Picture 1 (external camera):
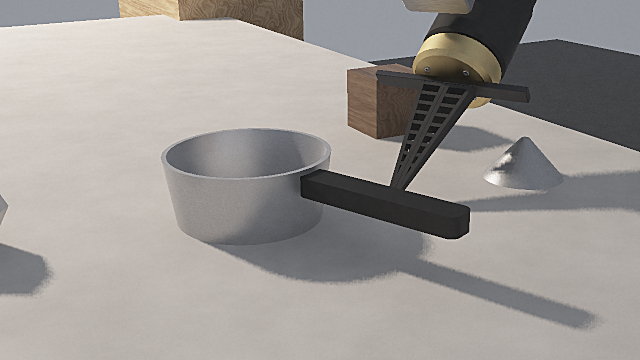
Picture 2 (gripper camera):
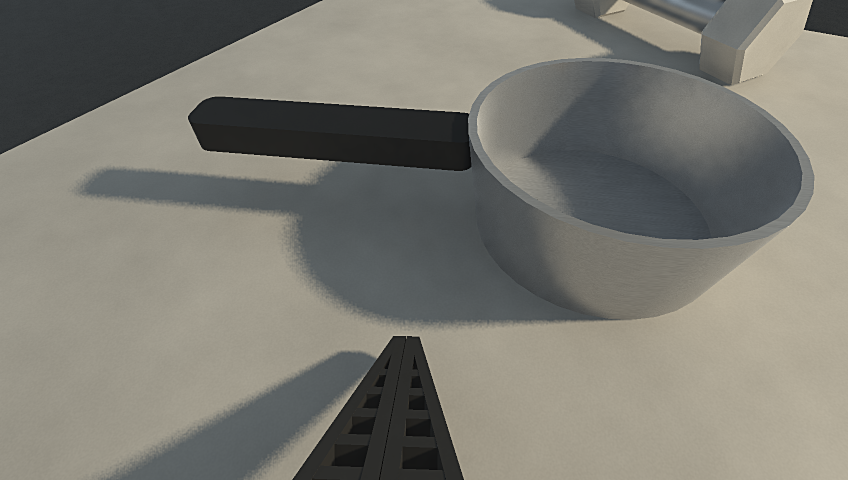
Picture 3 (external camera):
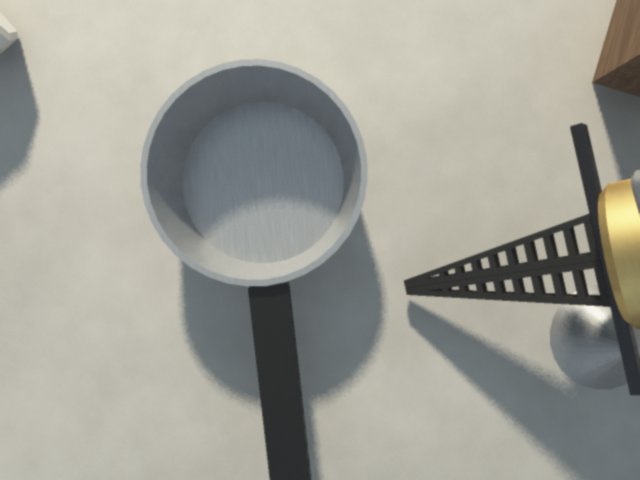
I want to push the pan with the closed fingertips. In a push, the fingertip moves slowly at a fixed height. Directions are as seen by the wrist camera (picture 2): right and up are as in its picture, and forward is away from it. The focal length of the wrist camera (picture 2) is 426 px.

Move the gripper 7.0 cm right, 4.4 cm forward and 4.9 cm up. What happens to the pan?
It slides along with almost no turn.
